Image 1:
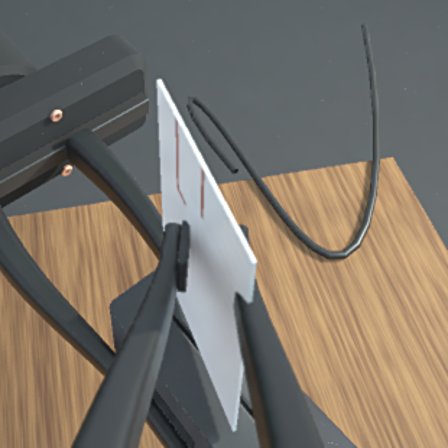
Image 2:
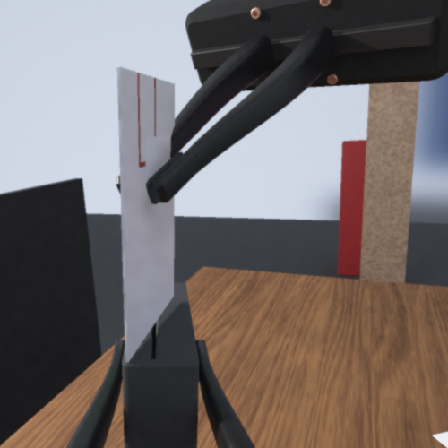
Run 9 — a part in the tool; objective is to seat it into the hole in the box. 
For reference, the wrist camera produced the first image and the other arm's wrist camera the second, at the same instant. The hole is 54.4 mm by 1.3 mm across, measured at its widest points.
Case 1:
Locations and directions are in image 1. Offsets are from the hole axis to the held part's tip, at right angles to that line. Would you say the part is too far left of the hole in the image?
Yes
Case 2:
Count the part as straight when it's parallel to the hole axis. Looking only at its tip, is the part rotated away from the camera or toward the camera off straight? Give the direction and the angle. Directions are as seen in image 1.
Toward the camera, 1.6°
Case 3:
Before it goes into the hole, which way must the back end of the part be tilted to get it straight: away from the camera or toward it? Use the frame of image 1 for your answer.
The back end must be tilted 1.6° toward the camera.
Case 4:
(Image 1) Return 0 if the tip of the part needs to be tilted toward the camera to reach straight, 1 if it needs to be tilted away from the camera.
1
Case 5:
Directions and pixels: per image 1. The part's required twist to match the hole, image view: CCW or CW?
CCW
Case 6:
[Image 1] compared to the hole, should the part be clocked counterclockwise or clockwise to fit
counterclockwise
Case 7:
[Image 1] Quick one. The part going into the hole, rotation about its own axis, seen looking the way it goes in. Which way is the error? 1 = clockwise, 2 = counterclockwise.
1
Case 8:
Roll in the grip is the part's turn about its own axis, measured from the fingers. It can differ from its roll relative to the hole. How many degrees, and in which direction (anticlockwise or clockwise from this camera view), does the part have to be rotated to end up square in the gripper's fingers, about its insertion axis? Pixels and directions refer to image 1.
24.4°, clockwise
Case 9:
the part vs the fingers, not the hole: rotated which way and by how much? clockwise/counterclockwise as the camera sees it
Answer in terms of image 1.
counterclockwise, 24.4°
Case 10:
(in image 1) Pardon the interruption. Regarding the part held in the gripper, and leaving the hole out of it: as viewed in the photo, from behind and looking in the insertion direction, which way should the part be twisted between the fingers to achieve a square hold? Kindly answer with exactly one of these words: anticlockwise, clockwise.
clockwise
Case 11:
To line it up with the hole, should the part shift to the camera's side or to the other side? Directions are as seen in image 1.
the camera's side
